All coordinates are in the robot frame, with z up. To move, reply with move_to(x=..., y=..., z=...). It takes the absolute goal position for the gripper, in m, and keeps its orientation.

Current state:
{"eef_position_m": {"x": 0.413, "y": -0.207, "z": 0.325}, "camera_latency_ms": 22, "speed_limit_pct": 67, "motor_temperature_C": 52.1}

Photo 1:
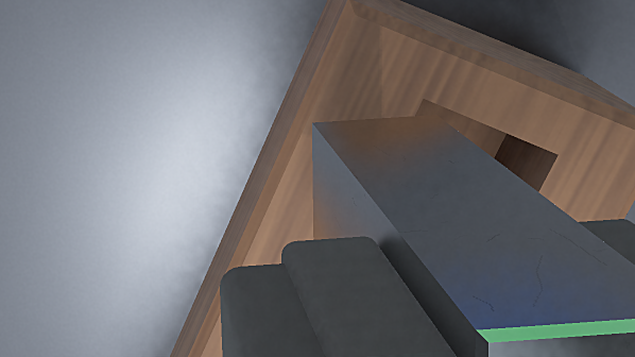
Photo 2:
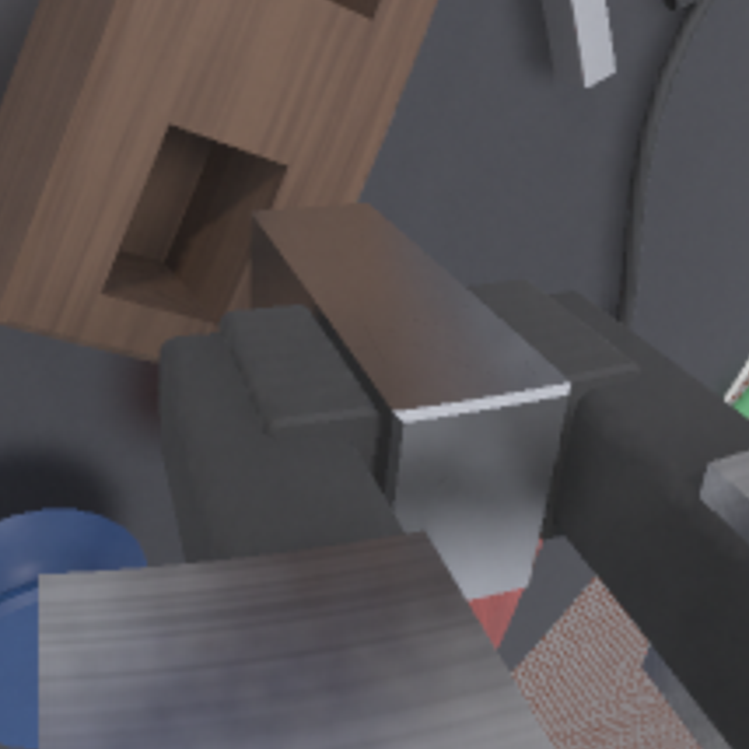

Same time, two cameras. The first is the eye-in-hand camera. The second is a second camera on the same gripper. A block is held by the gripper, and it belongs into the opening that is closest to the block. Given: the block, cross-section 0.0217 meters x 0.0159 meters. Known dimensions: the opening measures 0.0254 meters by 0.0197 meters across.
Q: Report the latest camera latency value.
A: 22 ms
